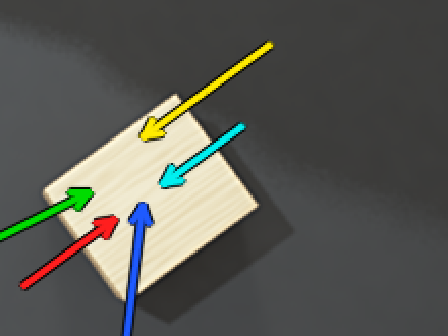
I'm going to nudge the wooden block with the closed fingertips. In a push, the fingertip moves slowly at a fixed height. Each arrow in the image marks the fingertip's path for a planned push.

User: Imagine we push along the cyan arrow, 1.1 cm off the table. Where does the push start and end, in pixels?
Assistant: From [241, 126] to [163, 183]

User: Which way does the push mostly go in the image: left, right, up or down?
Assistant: left

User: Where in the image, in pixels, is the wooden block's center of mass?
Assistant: [145, 199]

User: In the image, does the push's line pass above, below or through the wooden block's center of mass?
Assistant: Through it

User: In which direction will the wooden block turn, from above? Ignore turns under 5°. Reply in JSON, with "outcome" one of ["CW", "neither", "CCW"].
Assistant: {"outcome": "neither"}
